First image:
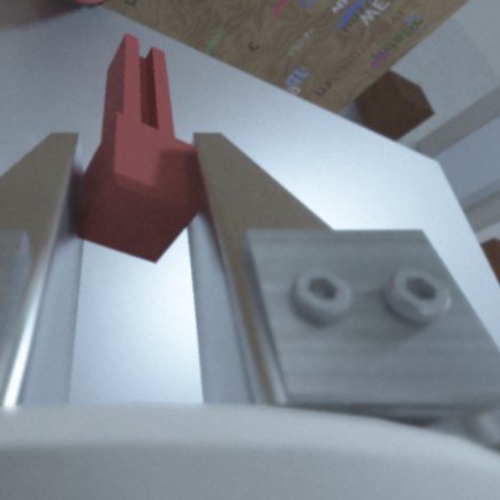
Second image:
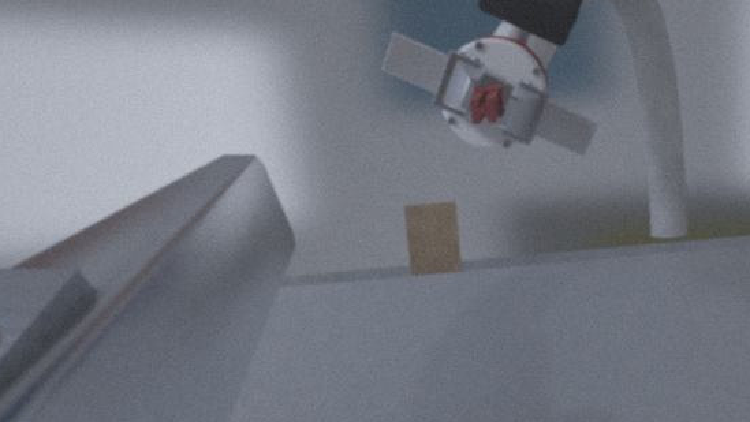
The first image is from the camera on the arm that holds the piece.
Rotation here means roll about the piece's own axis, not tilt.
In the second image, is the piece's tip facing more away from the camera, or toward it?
Toward
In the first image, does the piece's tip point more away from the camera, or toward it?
Away
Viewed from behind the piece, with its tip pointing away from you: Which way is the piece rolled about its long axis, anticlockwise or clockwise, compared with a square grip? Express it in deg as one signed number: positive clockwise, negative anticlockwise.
27
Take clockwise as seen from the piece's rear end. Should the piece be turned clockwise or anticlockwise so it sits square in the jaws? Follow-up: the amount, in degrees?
27° anticlockwise
